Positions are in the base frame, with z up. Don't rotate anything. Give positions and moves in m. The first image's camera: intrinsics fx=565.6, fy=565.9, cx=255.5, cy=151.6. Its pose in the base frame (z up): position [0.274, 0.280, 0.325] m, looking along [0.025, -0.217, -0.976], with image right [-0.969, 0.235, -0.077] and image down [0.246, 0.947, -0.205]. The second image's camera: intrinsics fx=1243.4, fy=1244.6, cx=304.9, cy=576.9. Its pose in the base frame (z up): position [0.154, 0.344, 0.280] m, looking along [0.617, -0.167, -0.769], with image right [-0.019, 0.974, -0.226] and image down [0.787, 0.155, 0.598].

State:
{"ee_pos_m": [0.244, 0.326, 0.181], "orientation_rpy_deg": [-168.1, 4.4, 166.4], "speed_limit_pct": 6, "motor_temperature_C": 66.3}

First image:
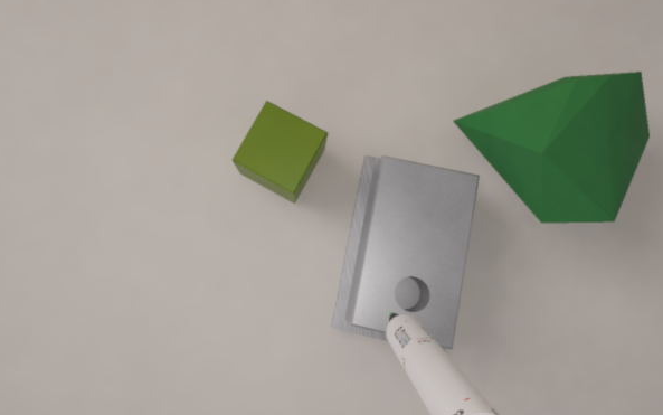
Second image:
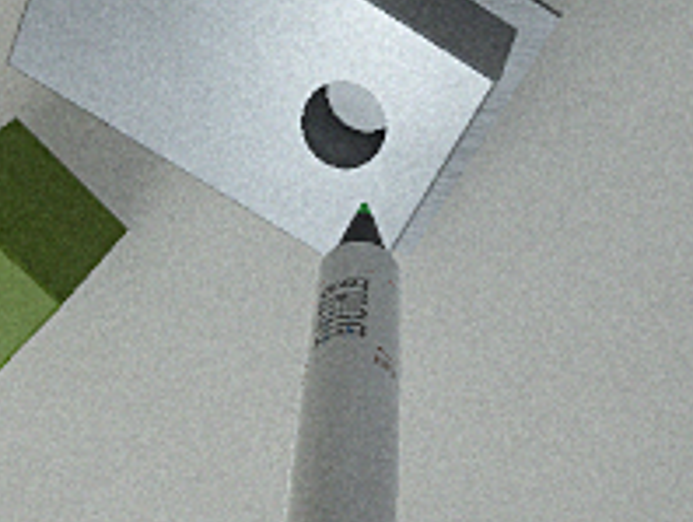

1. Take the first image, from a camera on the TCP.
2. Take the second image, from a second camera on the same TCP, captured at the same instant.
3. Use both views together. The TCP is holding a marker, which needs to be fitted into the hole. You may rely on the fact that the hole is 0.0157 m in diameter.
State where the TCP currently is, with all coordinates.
[0.244, 0.326, 0.181]
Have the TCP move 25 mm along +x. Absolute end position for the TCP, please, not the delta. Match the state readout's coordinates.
[0.269, 0.326, 0.181]
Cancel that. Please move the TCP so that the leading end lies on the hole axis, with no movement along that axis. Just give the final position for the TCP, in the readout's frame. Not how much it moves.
[0.232, 0.321, 0.181]
